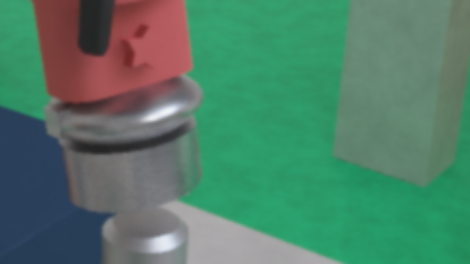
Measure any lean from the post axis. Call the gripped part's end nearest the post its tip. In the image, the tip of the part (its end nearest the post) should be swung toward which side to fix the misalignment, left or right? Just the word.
left

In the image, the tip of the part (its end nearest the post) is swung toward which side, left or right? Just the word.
right

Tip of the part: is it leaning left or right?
Right.

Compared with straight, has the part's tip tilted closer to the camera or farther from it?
Closer to the camera.

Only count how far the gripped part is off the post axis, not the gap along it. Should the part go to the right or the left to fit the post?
It should go to the right.
